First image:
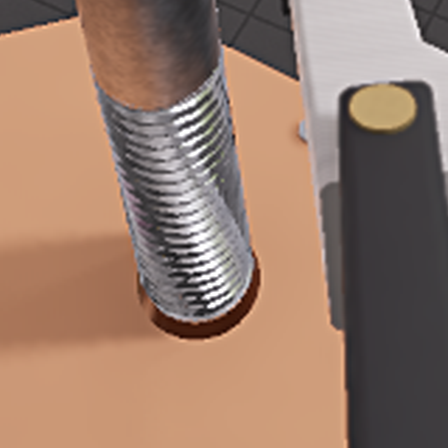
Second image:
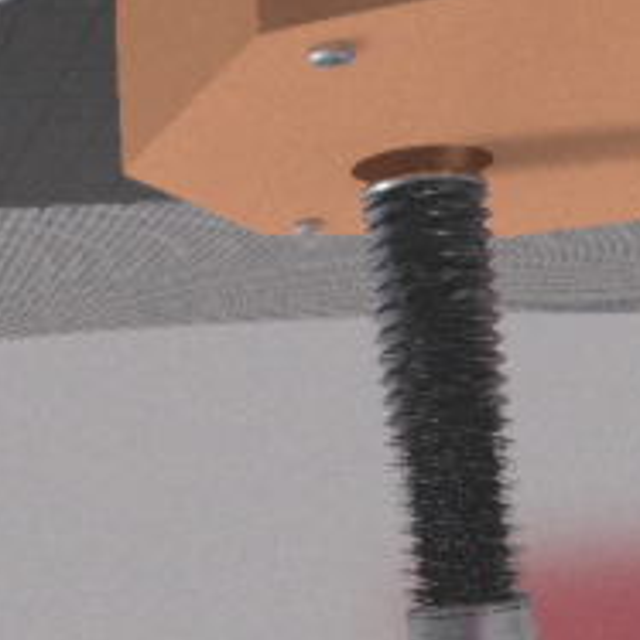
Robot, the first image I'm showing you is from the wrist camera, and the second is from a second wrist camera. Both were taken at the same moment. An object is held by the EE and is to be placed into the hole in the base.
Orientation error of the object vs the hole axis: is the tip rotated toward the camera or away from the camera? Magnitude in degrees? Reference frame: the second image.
0°
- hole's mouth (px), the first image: (198, 278)
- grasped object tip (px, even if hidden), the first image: (197, 269)
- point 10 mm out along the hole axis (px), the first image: (191, 242)
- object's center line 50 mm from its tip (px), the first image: (157, 60)
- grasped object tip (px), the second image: (423, 185)
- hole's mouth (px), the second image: (422, 165)
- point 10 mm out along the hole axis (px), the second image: (429, 243)
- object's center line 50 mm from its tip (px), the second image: (467, 592)
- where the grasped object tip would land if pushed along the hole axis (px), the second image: (421, 165)
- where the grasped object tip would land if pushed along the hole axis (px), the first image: (198, 278)
